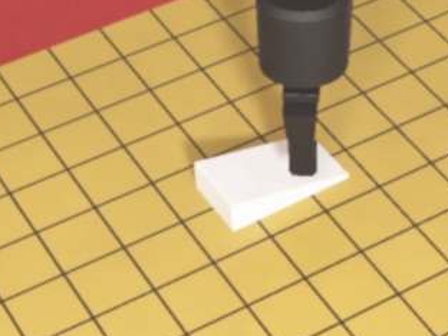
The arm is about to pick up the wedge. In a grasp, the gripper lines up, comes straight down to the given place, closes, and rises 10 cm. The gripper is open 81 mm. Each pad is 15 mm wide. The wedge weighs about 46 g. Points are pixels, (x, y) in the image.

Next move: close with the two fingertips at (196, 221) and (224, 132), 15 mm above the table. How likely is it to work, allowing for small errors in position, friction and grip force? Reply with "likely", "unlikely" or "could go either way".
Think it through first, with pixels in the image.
Way in: clear.
The fingers overlap it by 8 mm from their tips.
They meet a corner or a slope.
That's too steep for friction to hold.
Answer: unlikely
